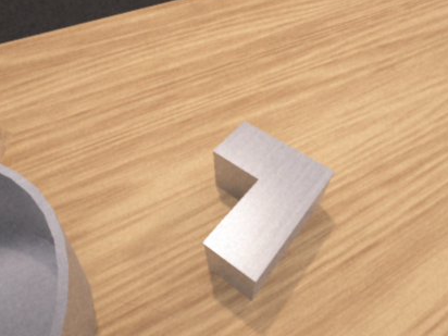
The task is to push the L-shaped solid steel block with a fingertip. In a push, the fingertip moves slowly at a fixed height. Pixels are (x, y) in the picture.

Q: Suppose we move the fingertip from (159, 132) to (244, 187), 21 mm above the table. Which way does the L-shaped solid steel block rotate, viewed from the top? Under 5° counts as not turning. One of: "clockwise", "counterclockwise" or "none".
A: none
